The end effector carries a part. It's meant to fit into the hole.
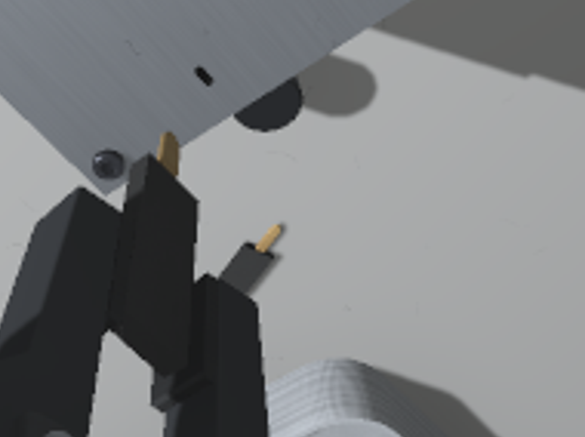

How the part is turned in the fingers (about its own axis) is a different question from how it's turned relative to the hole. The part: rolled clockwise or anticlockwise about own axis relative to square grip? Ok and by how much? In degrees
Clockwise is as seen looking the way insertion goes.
Unclear from this view: somewhere between 32° clockwise and 3° anticlockwise. A closer look or another angle would help.
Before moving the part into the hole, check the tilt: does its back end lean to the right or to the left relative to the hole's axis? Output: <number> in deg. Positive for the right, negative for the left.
-5
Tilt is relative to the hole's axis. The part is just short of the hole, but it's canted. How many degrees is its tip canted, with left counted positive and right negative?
-5°
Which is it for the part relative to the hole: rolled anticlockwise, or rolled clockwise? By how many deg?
Hard to tell from this view: probably between 26° clockwise and 8° anticlockwise. I'd look again from closer, or from another side.
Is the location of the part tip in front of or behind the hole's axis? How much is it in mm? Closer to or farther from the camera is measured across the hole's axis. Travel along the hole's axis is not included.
behind, 4.5 mm
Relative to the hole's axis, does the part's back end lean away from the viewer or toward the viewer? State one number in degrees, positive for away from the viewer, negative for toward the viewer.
-1
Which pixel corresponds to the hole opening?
(204, 76)
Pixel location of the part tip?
(171, 135)
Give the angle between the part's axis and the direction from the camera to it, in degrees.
34°
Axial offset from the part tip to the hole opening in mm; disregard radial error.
10.7 mm
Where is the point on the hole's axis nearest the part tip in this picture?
(207, 110)
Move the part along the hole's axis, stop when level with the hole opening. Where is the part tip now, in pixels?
(170, 100)
